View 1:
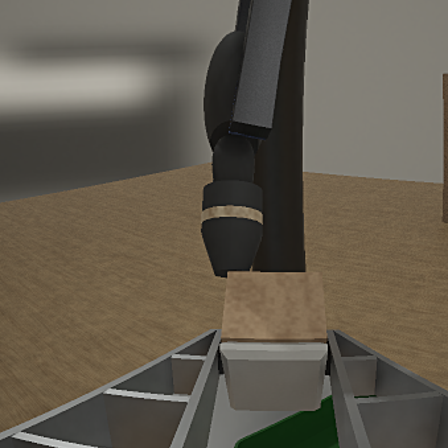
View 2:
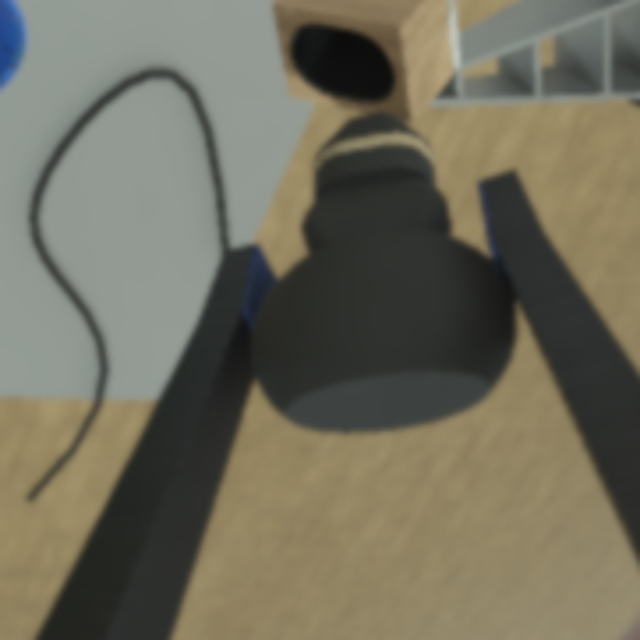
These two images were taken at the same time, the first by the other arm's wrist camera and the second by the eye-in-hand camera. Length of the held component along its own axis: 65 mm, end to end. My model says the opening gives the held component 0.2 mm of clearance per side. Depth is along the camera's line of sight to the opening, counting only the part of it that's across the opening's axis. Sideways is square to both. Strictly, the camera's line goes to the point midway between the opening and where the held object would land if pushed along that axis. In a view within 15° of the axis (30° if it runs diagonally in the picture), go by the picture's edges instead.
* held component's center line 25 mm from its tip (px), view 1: (233,183)
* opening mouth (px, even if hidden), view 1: (275,306)
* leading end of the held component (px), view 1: (231,274)

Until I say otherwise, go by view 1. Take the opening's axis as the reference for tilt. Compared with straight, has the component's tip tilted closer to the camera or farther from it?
Farther from the camera.
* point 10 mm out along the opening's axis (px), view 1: (275,277)
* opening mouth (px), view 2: (340,64)
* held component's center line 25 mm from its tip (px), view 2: (376,217)
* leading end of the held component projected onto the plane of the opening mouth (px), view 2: (382,118)

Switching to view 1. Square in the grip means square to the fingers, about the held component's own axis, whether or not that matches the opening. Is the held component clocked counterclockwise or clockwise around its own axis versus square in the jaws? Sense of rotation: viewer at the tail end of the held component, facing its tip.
clockwise

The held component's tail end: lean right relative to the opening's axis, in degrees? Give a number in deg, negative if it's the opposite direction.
-3

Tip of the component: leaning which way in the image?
Right

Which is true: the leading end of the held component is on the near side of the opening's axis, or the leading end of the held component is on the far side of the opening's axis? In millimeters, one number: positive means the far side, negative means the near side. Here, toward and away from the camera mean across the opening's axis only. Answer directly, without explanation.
-7

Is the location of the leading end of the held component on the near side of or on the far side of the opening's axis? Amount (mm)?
7 mm to the near side
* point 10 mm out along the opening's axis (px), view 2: (314,91)
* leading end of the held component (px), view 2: (371,131)
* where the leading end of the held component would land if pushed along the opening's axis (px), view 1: (229,287)

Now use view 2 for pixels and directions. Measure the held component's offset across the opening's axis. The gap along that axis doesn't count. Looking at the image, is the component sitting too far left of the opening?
No

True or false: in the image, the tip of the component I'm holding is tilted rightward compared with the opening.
False
